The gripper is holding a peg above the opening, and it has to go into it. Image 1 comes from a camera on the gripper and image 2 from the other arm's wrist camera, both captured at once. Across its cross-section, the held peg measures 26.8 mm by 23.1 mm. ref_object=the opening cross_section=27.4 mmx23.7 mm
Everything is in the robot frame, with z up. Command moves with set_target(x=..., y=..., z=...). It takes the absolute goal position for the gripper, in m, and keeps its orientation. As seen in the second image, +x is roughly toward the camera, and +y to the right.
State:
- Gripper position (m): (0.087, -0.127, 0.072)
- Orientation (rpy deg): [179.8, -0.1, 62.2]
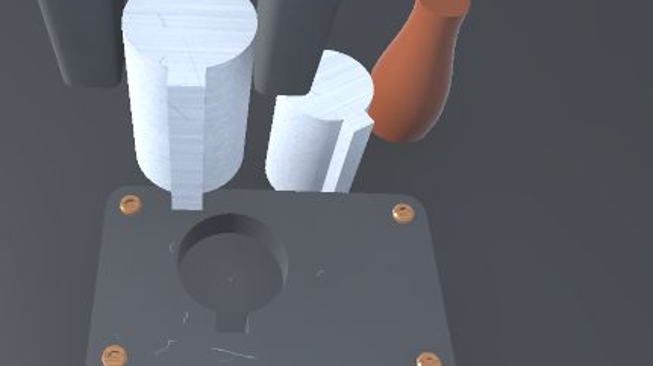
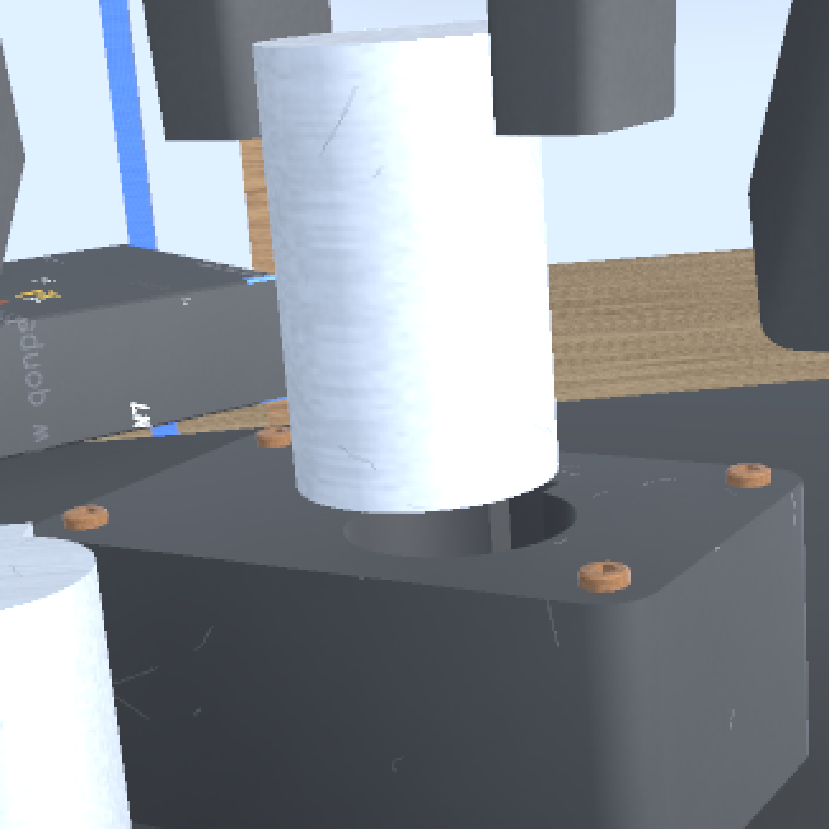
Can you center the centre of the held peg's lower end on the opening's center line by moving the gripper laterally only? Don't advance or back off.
set_target(x=0.064, y=-0.126, z=0.072)

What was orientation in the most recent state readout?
[179.8, -0.1, 62.2]
